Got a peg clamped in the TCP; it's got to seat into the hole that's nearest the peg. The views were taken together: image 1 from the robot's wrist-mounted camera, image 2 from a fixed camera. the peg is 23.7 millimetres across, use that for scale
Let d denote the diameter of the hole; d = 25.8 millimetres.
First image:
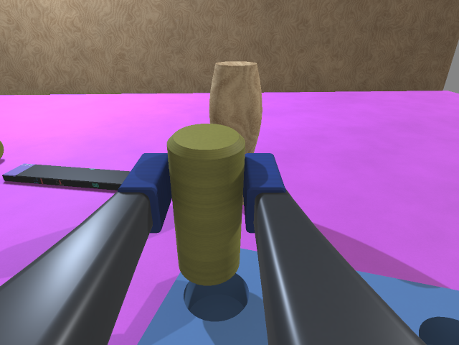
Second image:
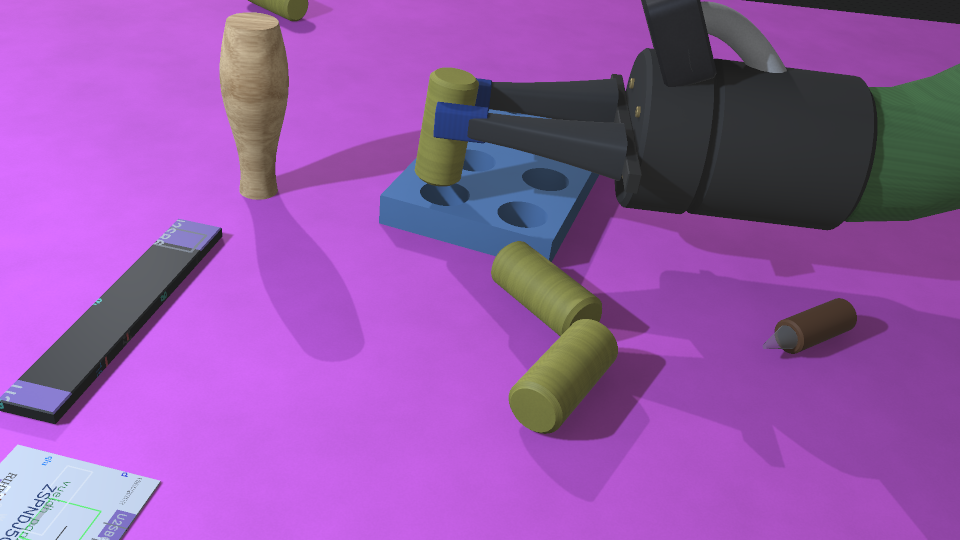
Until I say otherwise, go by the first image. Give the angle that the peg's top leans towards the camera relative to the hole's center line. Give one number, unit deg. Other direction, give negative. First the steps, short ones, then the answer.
If it were straight, the peg would be seen about 47° from end-on
It's seen about 42° from end-on
Its top leans 47 - 42 = 5° nearer to the camera, so its lower end points further from the camera
Final answer: 5

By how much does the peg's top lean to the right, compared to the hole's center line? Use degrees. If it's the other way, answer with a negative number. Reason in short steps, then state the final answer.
Lower end at (209, 263)
50 mm back along its center line: (206, 148)
If it were straight, that would be at (204, 143)
The difference has a component of 1.8 px to the right
At about 3.21 px/mm, that's 1.8 / 3.21 = 0.6 mm
Its top leans asin(0.6 / 50) = 1° that way, so its lower end points to the left
Final answer: 1

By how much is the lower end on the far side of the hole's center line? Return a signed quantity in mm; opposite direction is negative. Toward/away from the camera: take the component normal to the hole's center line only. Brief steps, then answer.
The first image: lower end at (209, 263), hole at (216, 292)
The second image: lower end at (437, 176), hole at (445, 193)
Let g be the gap along the axis, d the offset away from the first image's camera, and s the offset to the right in the first image
s ≈ -2.5 mm
In the first image it looks 10.5 mm out along the axis: 0.67 g + 0.74 d + 0.01 s = 10.5
In the second image it looks -4.7 mm across the axis (right is positive): -1.0 d - 0.03 s = -4.7
Solving: g = 10.4 mm, d = 4.8 mm
Final answer: 4.8
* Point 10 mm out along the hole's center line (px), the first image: (216, 273)
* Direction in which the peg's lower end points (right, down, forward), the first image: [-0.02, 0.86, 0.51]
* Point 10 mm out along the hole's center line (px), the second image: (446, 176)
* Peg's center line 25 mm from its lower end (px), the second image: (445, 132)
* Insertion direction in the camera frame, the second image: [-0.11, 0.82, 0.56]
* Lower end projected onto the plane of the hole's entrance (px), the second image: (435, 194)
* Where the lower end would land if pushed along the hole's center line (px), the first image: (210, 283)

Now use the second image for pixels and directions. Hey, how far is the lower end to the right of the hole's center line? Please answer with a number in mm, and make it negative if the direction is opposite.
-4.7

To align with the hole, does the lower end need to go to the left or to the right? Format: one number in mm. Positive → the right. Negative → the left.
4.7

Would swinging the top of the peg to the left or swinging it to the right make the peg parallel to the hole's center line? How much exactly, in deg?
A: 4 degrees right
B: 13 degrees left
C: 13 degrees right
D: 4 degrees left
D
